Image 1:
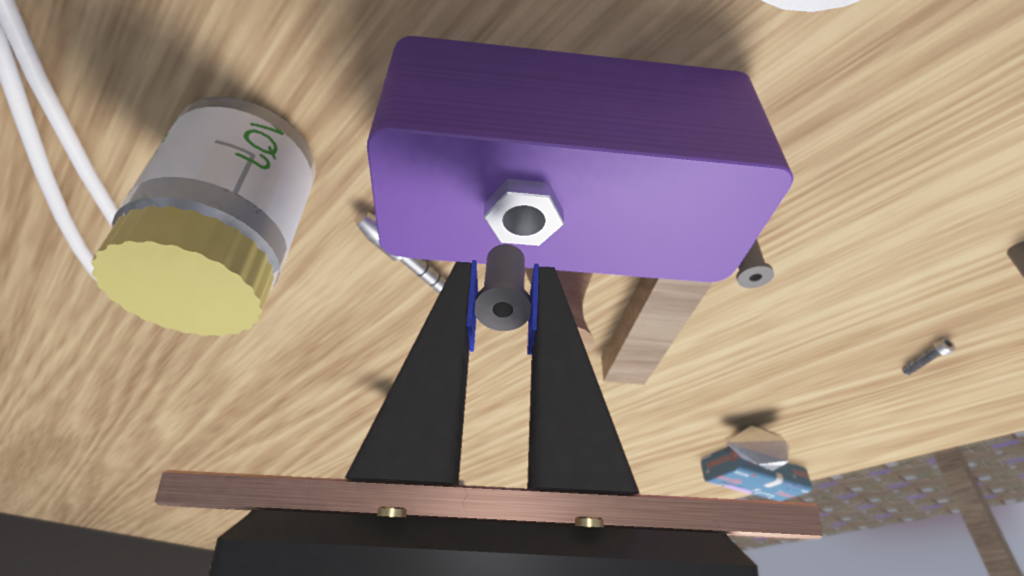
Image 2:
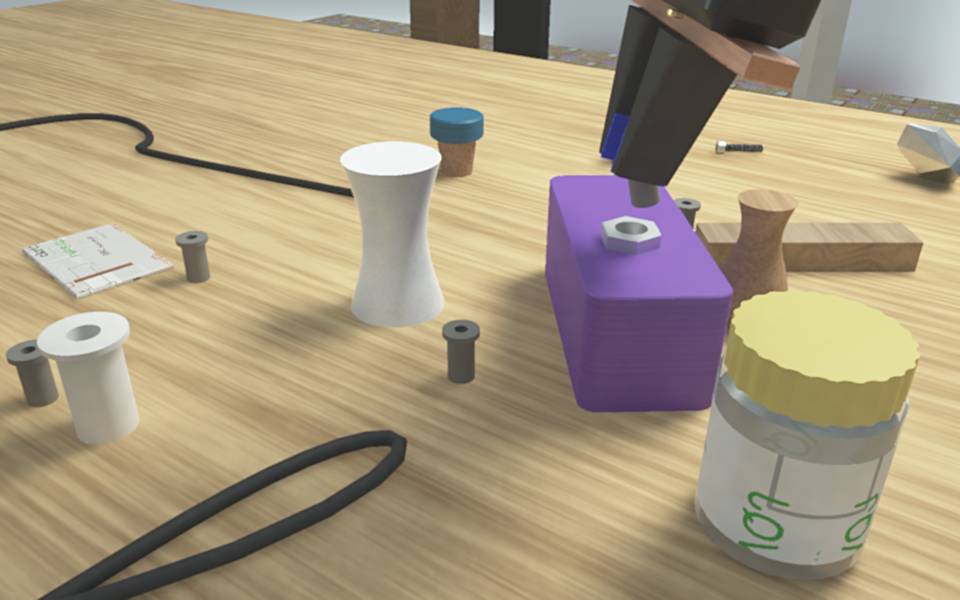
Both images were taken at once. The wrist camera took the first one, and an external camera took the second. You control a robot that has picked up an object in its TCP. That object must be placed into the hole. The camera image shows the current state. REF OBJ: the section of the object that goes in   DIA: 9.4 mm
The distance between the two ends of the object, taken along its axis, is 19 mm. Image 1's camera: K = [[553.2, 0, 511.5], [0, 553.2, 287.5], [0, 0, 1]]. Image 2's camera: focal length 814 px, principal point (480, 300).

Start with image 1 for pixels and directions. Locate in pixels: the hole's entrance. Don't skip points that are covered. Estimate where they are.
(524, 221)
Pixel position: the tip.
(505, 259)
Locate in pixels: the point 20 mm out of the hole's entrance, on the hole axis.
(523, 282)
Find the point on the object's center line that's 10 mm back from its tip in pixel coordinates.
(504, 285)
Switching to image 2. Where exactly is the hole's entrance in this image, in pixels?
(631, 227)
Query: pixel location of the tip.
(645, 201)
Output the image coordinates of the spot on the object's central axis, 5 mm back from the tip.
(643, 187)
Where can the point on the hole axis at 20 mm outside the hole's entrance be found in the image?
(637, 171)
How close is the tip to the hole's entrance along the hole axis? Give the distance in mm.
11.2 mm
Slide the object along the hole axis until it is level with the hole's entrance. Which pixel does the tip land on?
(642, 232)
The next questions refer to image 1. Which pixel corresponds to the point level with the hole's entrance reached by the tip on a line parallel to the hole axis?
(506, 227)
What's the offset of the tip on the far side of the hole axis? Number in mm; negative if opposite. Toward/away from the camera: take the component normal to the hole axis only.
2.3
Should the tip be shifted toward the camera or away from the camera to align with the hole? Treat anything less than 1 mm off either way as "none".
toward
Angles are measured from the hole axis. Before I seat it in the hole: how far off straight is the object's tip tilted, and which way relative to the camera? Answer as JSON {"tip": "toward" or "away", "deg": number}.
{"tip": "away", "deg": 14}
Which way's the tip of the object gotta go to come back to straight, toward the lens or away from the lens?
Toward
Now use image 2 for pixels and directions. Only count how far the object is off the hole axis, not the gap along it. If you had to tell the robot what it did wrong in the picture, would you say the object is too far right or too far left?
I'd say it's too far right.
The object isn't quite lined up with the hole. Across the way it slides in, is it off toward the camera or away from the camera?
toward
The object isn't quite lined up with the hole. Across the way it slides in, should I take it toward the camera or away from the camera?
away
